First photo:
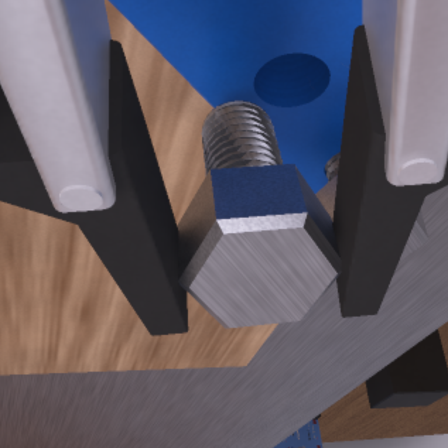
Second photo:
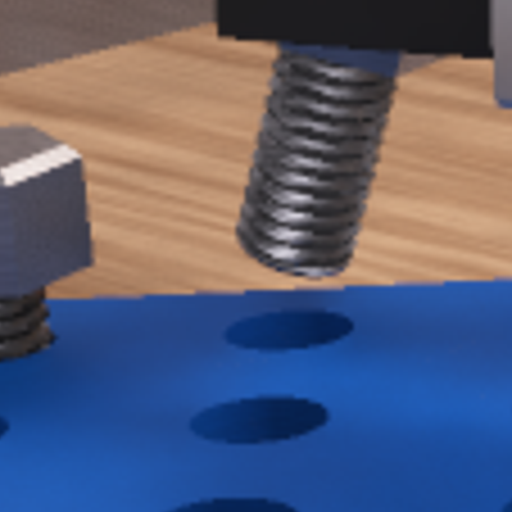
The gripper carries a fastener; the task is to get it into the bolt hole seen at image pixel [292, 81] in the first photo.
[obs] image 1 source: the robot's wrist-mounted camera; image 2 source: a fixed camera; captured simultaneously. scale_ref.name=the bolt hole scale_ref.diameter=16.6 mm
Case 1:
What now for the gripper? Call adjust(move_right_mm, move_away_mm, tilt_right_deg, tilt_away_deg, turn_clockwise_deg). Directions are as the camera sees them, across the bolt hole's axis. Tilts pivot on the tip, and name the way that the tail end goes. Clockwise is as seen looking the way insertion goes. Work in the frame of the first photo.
adjust(13.4, -5.7, -2, 20, 0)
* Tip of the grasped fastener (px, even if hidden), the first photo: (237, 131)
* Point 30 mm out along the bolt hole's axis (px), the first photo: (314, 200)
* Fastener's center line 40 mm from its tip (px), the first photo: (259, 251)
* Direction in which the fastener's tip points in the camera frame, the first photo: [-0.18, -0.69, 0.70]
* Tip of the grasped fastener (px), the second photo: (293, 248)
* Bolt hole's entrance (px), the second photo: (288, 330)
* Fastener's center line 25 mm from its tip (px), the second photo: (335, 74)
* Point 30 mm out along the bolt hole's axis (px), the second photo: (267, 94)
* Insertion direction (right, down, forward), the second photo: [0.06, 0.90, 0.43]
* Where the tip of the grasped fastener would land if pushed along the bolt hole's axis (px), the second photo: (297, 295)
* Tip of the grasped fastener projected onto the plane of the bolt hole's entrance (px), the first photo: (234, 108)

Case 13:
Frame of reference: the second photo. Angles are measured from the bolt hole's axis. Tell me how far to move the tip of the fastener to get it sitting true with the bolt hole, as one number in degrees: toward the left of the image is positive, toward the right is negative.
-17°

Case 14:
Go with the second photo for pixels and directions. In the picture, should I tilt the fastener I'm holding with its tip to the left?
No
